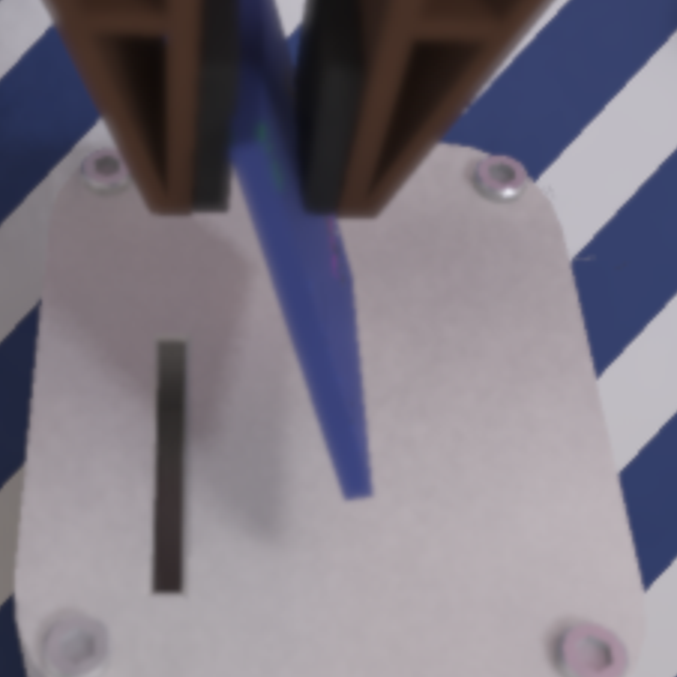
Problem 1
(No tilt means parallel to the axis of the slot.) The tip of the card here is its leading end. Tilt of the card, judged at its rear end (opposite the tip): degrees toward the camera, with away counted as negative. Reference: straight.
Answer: -11°
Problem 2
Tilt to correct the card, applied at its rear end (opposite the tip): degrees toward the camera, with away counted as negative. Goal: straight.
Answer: 11°
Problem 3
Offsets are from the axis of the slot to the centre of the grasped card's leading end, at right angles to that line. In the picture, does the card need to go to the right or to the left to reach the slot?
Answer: It needs to go to the left.
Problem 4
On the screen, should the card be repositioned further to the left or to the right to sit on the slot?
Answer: It should be repositioned further to the left.
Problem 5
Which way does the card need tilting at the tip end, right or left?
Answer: Left
